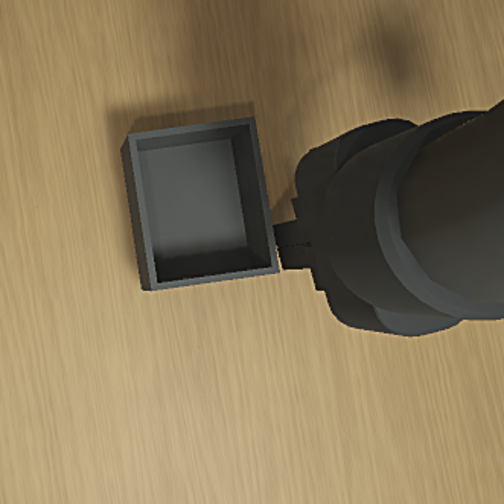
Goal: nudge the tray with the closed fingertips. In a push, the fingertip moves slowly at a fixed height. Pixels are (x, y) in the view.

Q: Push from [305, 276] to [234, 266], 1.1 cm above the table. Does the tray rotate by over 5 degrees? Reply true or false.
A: true
